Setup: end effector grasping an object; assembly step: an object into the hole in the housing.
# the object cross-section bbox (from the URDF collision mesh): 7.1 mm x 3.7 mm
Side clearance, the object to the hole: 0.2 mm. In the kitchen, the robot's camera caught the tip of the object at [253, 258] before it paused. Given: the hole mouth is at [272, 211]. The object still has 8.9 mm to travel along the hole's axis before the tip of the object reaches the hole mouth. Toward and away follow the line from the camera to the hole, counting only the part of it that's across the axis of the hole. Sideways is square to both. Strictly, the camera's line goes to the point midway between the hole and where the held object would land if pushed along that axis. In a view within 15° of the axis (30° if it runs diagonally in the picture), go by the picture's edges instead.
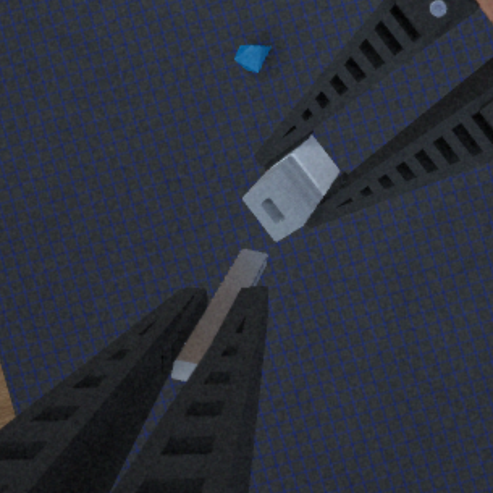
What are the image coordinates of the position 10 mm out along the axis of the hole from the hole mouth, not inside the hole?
[251, 238]

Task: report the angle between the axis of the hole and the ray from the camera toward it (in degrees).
49°

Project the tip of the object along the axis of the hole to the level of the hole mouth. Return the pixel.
[272, 233]

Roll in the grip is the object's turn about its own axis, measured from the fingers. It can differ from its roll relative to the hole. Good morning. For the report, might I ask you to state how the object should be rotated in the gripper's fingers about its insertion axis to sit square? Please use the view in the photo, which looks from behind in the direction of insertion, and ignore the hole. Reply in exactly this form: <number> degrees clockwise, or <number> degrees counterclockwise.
14 degrees counterclockwise

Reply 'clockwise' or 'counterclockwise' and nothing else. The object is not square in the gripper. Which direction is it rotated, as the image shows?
clockwise

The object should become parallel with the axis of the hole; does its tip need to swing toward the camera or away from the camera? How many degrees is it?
toward, 17°

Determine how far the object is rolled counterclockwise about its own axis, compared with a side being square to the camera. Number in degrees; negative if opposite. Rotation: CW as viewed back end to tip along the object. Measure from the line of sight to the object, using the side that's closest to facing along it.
16

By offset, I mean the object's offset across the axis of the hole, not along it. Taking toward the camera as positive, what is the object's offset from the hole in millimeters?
-6 mm

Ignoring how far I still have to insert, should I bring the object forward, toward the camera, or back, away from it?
I should bring it forward.

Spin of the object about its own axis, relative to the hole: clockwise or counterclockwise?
counterclockwise

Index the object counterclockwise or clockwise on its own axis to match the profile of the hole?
clockwise

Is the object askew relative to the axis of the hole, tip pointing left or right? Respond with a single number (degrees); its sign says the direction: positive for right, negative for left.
-6

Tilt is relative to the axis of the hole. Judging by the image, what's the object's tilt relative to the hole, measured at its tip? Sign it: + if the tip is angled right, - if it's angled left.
-6°
